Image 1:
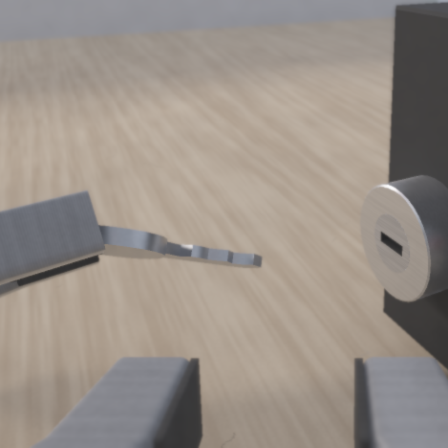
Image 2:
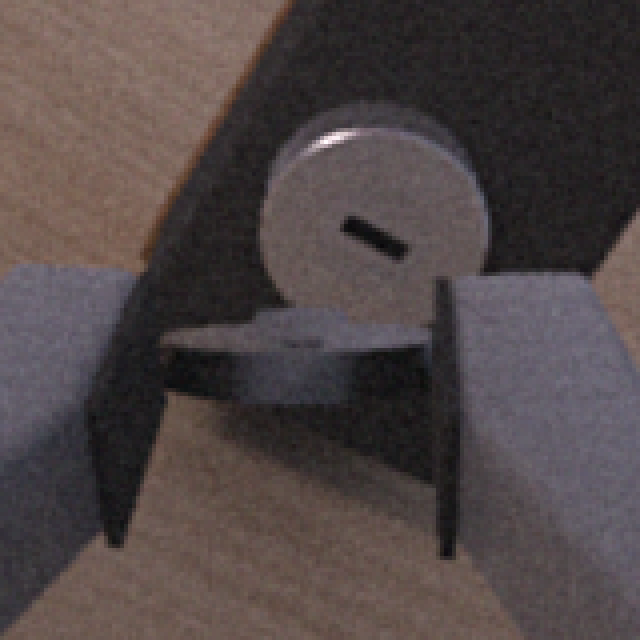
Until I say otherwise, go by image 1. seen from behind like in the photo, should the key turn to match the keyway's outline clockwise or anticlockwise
clockwise
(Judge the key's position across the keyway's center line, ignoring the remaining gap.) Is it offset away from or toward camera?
Away
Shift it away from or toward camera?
Toward
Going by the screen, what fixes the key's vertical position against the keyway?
Bring it lower
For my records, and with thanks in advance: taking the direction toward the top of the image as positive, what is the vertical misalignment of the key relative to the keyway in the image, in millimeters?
+4.3 mm
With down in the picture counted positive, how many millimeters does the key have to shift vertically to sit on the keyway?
4.3 mm
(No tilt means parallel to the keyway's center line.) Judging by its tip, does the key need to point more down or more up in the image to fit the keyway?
up
